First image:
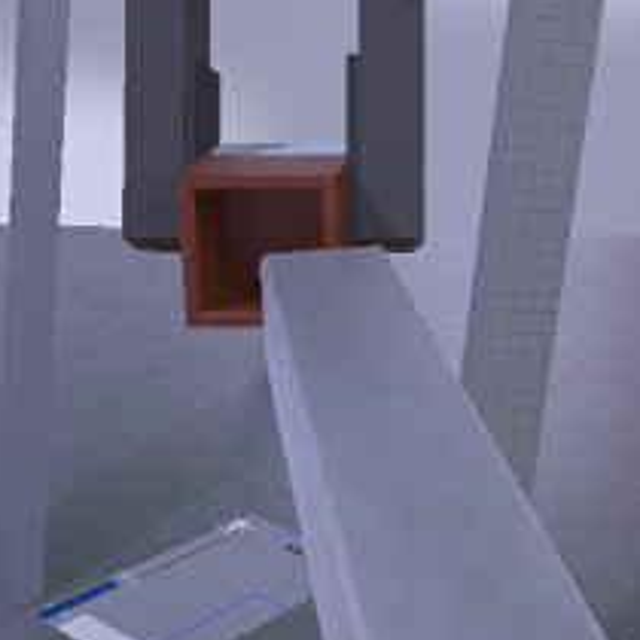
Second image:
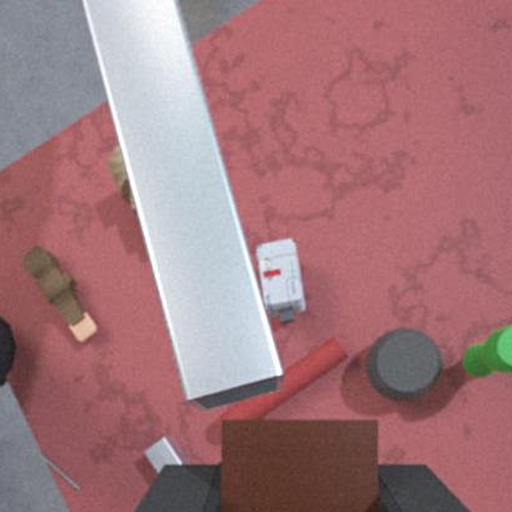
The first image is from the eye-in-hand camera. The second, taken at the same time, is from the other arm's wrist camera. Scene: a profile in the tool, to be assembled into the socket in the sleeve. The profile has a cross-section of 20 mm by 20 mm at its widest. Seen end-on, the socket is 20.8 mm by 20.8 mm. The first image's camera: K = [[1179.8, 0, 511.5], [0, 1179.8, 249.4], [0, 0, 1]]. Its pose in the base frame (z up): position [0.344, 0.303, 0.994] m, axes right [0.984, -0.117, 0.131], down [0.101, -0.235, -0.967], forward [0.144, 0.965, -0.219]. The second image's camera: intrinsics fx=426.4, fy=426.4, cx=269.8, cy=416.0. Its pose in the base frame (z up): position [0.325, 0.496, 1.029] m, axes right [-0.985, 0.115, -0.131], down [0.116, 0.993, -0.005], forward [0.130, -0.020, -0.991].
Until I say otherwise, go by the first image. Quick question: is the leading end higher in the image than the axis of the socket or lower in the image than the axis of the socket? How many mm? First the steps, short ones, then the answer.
Leading end at [326, 308], socket at [259, 252]
Gap along the axis ≈ 5.8 mm
Pushed straight in, it lands at [331, 298]
Its miss has a component of 45.7 px down in the image
Scale that way ≈ 5.81 px/mm
Offset = 45.7 / 5.81 = 7.9 mm
So: 7.9 mm lower
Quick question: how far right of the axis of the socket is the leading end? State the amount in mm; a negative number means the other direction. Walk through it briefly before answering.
Leading end at [326, 308], socket at [259, 252]
Gap along the axis ≈ 5.8 mm
Pushed straight in, it lands at [331, 298]
Its miss has a component of 69.6 px right
Scale that way ≈ 6.03 px/mm
Offset = 69.6 / 6.03 = 11.5 mm
So: 11.5
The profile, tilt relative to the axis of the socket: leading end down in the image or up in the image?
Up
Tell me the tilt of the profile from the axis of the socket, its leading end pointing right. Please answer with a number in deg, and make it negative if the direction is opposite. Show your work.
Leading end at [326, 308]
50 mm back along its center line: [377, 449]
If it were straight, that would be at [264, 430]
The difference has a component of 109.7 px right
At about 8.19 px/mm, that's 109.7 / 8.19 = 13.4 mm
Its tail end leans asin(13.4 / 50) = 16° that way, so its leading end points left
So: -16
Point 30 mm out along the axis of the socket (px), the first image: [216, 305]
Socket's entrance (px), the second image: [295, 420]
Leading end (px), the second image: [239, 394]
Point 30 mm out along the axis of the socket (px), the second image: [294, 269]
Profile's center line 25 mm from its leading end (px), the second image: [209, 286]
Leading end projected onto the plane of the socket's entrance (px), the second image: [238, 421]
